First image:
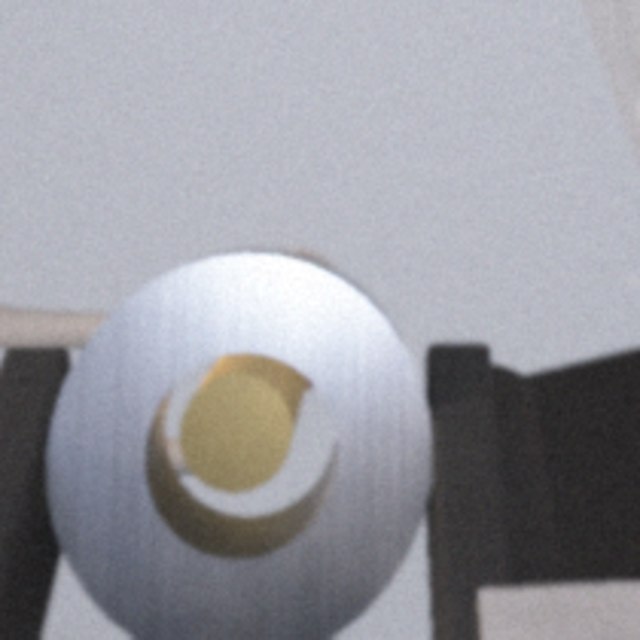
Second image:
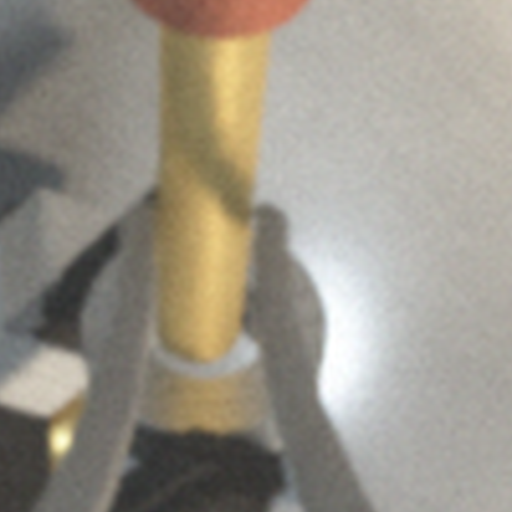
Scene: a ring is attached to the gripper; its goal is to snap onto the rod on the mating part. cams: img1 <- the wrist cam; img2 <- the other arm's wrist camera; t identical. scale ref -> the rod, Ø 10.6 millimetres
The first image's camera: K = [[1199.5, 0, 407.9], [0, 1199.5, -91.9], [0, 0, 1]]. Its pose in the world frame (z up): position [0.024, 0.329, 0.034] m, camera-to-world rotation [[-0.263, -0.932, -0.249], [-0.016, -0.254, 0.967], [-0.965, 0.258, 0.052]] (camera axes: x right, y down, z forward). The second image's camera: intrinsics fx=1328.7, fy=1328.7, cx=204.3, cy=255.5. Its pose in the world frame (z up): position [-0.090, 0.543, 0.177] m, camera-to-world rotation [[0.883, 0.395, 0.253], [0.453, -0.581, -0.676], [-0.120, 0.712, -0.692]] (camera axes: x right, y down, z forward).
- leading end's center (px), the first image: [251, 423]
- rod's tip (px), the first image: [235, 433]
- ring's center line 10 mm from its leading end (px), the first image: [244, 446]
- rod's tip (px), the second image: [197, 327]
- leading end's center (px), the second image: [205, 323]
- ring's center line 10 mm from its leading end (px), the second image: [205, 362]
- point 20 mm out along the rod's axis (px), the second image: [193, 408]
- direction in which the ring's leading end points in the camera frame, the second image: [0.00, -0.57, -0.82]
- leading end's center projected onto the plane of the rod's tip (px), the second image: [205, 316]
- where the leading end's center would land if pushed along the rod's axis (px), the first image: [253, 419]
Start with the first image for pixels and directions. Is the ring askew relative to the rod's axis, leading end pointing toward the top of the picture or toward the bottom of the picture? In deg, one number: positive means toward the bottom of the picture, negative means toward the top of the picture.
2
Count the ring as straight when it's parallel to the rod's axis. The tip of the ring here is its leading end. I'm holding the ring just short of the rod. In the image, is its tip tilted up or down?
Down
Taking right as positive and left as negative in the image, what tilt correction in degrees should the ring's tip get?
2°
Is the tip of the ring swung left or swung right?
It's swung left.
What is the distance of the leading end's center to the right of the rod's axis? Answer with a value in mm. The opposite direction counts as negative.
1.6
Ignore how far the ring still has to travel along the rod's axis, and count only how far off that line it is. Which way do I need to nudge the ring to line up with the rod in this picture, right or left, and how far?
Left, 1.6 mm
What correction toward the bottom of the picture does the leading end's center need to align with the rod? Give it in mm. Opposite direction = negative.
1.2
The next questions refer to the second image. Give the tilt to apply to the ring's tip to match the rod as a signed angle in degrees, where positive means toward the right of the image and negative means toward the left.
+2°
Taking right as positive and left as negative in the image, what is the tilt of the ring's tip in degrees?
-2°
